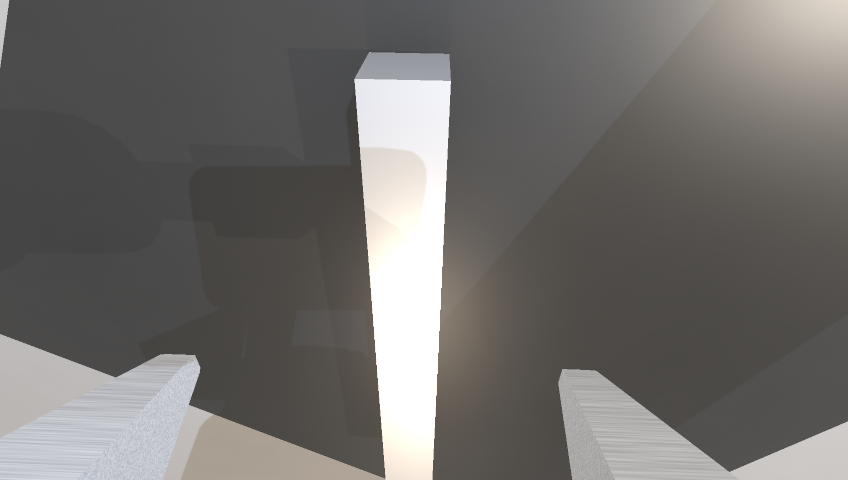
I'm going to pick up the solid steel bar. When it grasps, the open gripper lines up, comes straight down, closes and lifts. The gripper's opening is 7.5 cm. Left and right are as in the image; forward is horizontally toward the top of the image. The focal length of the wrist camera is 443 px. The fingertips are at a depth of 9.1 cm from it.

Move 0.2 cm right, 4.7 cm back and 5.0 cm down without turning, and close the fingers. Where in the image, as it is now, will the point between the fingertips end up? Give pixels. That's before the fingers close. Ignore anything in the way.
[406, 338]

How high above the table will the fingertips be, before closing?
2.0 cm

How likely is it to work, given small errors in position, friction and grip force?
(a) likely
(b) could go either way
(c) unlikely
a
